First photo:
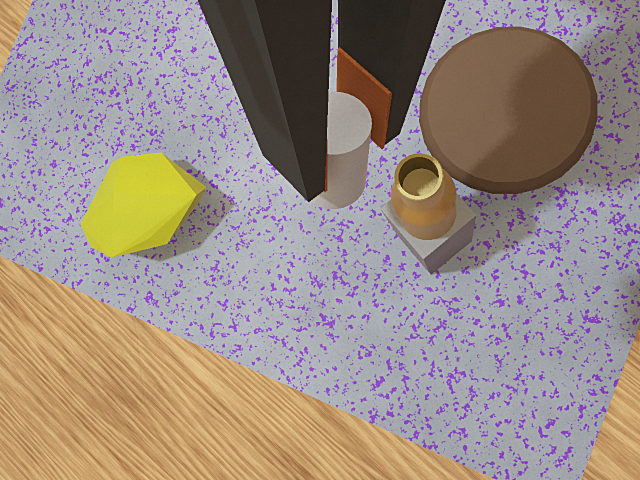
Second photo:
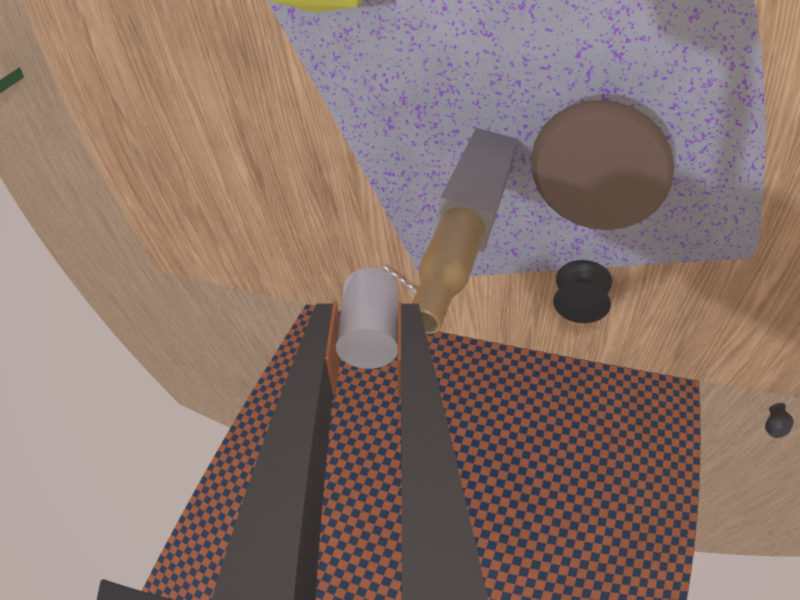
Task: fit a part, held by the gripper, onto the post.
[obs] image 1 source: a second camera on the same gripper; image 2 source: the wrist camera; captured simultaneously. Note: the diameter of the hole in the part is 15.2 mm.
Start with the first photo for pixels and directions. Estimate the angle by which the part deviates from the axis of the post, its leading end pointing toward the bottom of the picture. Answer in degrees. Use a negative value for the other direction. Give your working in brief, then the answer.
Leading end at x=332, y=180
20 mm back along its center line: x=333, y=138
If it were straight, that would be at x=317, y=162
The difference has a component of 25.2 px toward the top of the picture
At about 3.99 px/mm, that's 25.2 / 3.99 = 6.3 mm
Its tail end leans asin(6.3 / 20) = 18° that way, so its leading end points toward the bottom of the picture
Answer: 18

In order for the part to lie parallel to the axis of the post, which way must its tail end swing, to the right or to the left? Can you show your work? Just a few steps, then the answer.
Leading end at x=332, y=180
20 mm back along its center line: x=333, y=138
If it were straight, that would be at x=317, y=162
The difference has a component of 14.7 px to the right
At about 4.03 px/mm, that's 14.7 / 4.03 = 3.6 mm
Its tail end leans asin(3.6 / 20) = 10° that way, so its leading end points to the left
Answer: Left

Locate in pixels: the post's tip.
x=418, y=176

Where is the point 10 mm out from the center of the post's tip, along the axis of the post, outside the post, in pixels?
x=416, y=167

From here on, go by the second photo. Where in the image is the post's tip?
x=423, y=322

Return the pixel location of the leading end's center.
x=371, y=288

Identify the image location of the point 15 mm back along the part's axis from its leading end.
x=368, y=321

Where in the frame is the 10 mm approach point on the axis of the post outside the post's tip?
x=413, y=344

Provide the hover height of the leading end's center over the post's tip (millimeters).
3.3 mm

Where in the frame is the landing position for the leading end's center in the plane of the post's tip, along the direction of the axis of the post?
x=375, y=281

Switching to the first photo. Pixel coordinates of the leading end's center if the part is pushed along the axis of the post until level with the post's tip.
x=334, y=183

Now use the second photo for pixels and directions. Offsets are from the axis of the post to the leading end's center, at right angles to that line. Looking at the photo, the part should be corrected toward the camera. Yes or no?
No
